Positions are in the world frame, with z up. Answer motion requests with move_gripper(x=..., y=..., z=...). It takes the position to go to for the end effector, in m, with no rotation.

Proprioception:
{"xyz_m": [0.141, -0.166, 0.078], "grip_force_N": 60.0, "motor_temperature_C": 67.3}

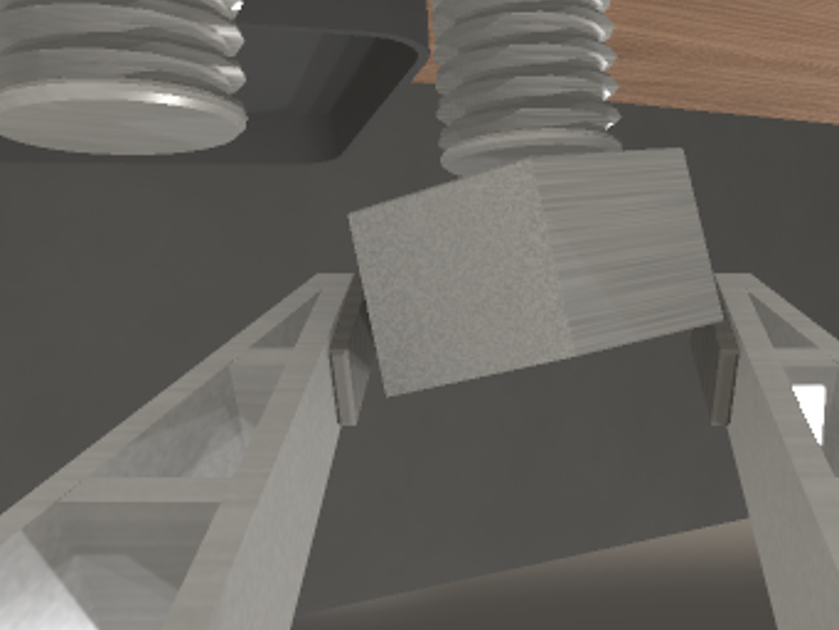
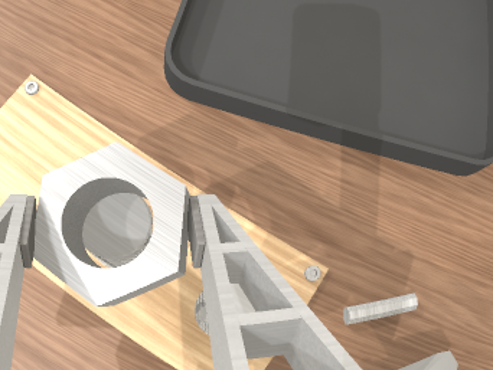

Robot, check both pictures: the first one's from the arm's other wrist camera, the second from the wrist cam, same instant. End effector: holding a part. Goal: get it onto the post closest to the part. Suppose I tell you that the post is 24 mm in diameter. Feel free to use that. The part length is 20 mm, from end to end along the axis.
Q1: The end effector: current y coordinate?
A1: -0.166
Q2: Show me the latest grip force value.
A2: 60.0 N
